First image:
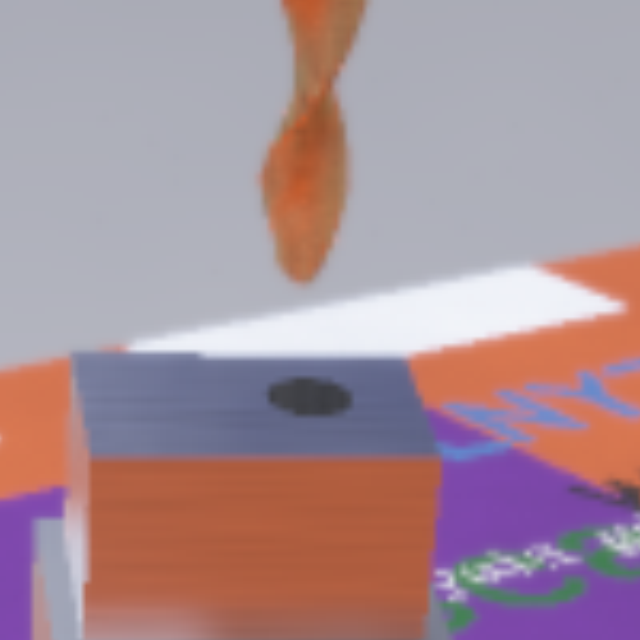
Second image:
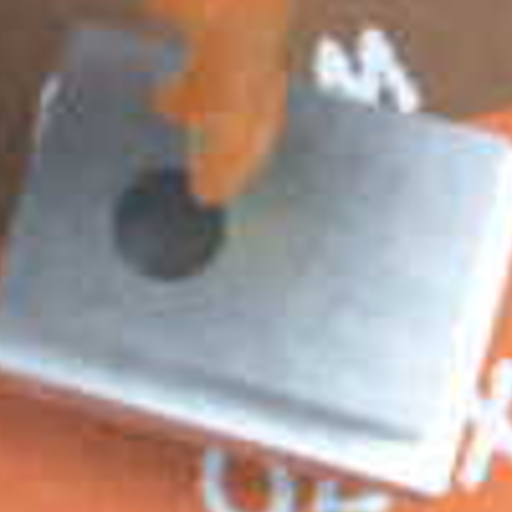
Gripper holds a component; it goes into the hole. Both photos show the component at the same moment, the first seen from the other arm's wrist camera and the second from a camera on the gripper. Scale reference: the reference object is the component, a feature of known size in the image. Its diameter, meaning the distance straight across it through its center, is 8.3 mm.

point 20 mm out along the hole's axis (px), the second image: (155, 184)
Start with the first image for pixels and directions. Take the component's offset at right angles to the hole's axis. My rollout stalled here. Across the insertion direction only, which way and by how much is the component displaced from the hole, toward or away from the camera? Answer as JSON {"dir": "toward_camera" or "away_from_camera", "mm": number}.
{"dir": "toward_camera", "mm": 4.5}
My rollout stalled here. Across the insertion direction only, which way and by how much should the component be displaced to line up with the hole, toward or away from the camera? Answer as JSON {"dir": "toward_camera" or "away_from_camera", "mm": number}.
{"dir": "away_from_camera", "mm": 4.5}
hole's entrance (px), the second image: (168, 224)
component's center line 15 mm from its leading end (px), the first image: (310, 120)
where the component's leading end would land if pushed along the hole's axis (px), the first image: (285, 416)
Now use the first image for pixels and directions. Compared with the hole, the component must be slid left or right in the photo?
Right
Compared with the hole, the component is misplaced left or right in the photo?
Left
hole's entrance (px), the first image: (309, 397)
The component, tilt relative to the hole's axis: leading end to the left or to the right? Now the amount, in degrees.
1° left
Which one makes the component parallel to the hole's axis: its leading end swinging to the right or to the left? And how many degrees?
1° right
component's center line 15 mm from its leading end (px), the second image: (217, 83)
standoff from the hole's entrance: 16.2 mm
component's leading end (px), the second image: (217, 147)
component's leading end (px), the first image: (296, 262)
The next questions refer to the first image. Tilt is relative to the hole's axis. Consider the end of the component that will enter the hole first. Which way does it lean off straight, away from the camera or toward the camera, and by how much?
Away from the camera, 6°
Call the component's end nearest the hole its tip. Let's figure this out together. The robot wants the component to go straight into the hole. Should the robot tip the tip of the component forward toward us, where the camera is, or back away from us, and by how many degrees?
Forward toward us, 6 degrees.
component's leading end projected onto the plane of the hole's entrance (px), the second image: (223, 183)
